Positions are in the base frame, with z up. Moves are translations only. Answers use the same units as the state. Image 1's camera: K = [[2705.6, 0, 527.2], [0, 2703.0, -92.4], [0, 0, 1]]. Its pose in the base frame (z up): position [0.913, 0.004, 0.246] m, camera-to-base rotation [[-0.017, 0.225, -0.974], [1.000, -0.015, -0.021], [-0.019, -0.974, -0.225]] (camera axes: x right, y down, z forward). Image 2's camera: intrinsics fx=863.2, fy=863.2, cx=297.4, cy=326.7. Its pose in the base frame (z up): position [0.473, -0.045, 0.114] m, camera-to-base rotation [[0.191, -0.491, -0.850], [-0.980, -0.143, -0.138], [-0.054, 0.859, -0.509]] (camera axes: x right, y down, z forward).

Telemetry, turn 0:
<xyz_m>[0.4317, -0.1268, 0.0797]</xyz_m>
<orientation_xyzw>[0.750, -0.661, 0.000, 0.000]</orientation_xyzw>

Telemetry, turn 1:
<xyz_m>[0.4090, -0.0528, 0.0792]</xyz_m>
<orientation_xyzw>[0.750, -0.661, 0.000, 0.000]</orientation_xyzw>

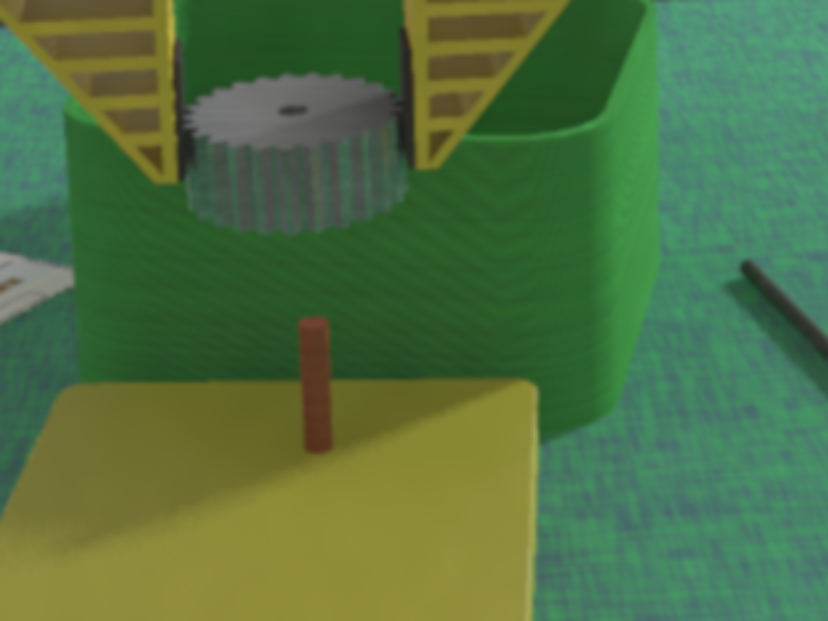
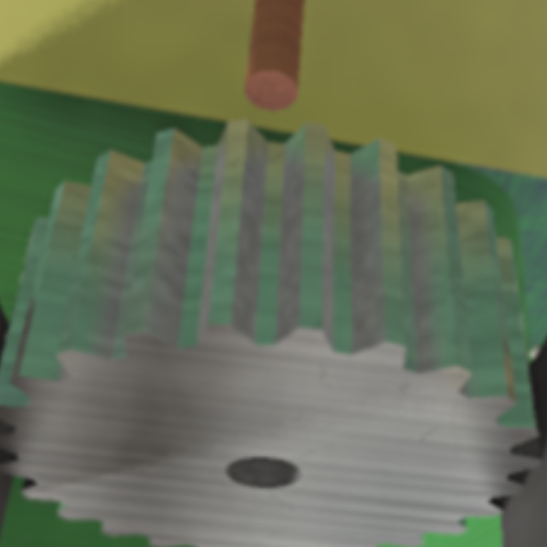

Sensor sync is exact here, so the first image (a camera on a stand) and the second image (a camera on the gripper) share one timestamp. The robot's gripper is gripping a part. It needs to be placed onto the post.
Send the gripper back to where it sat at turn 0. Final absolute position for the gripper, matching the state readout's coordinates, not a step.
[0.4317, -0.1268, 0.0797]
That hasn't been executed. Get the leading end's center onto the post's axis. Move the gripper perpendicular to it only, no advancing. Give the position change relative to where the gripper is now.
[-0.0026, 0.0017, 0.0000]
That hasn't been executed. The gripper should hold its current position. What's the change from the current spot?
[0.0000, 0.0000, 0.0000]
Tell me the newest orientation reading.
[0.750, -0.661, 0.000, 0.000]
